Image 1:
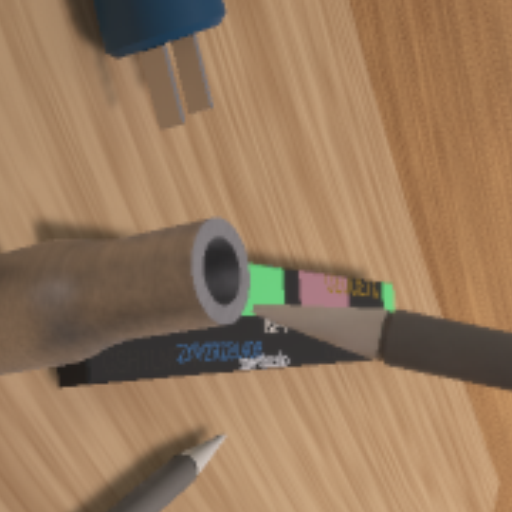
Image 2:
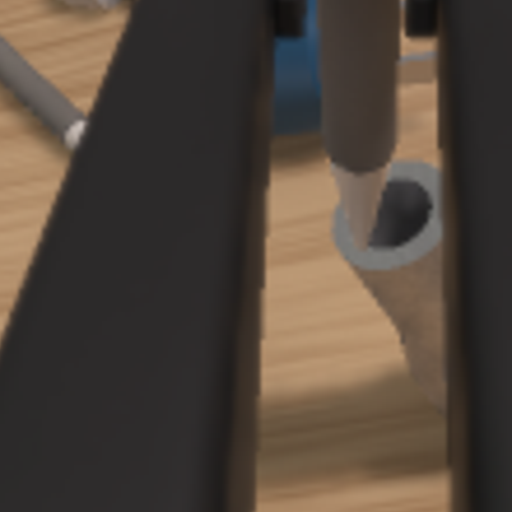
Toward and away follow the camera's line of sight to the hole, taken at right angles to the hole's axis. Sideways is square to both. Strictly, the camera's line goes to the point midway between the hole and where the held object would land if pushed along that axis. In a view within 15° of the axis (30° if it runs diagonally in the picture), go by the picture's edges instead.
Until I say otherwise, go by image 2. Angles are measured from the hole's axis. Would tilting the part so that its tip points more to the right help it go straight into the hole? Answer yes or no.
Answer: yes

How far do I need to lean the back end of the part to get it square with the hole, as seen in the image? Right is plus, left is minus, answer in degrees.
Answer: -18°

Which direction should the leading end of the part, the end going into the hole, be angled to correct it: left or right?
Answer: right

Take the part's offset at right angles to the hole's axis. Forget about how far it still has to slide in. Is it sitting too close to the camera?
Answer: Yes

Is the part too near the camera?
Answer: Yes

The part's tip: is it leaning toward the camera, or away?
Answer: away
